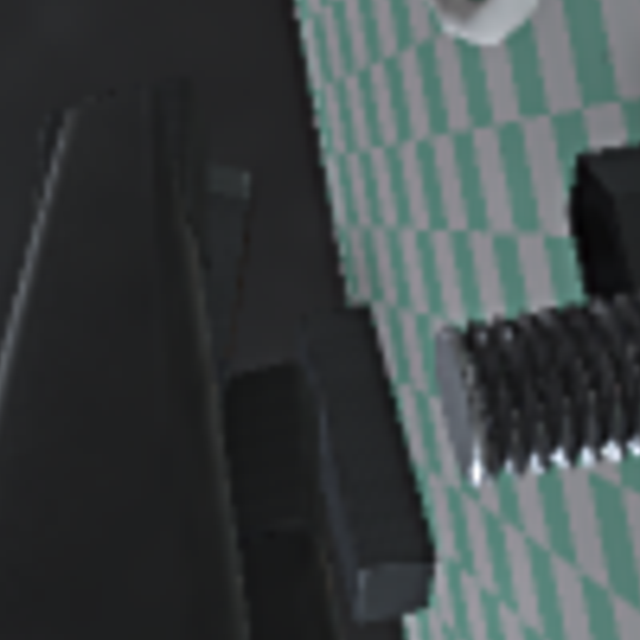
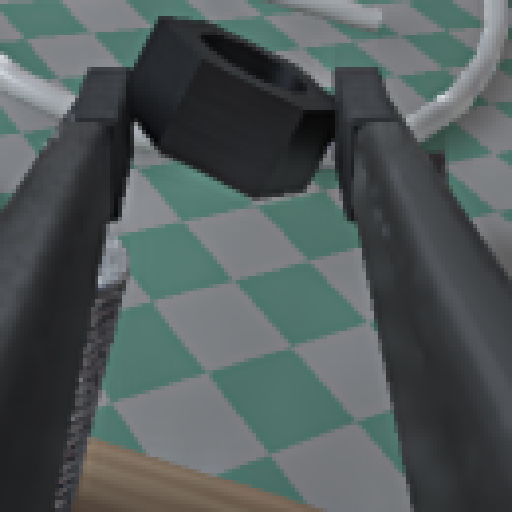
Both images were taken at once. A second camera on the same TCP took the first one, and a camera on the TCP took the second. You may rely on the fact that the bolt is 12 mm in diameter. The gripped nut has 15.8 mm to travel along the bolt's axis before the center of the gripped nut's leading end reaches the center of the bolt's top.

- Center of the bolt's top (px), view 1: (454, 405)
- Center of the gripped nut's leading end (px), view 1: (229, 318)
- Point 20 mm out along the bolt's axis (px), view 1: (185, 454)
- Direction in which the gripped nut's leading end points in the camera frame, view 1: [0.99, 0.17, -0.01]
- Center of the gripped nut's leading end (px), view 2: (210, 147)
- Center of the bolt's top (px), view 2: (78, 253)
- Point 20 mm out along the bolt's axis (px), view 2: (114, 94)
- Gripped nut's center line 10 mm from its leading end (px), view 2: (253, 63)
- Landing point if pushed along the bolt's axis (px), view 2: (178, 269)
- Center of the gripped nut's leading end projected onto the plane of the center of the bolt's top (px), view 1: (447, 280)
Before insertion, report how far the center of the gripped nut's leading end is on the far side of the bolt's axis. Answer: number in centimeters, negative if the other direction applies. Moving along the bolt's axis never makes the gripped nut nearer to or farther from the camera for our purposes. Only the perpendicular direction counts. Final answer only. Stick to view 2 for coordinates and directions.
0.12
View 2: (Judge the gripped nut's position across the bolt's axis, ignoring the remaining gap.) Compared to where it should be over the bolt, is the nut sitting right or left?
right
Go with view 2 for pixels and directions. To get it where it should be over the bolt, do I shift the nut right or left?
left
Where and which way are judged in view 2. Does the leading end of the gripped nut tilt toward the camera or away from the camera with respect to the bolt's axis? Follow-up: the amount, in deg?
Toward, 14°
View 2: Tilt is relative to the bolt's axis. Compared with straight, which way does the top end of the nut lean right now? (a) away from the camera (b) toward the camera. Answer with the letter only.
a
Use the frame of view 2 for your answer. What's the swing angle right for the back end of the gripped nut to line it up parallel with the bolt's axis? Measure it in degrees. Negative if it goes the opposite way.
-13
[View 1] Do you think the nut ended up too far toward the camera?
Yes
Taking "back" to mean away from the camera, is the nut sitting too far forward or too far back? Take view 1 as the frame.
too far forward
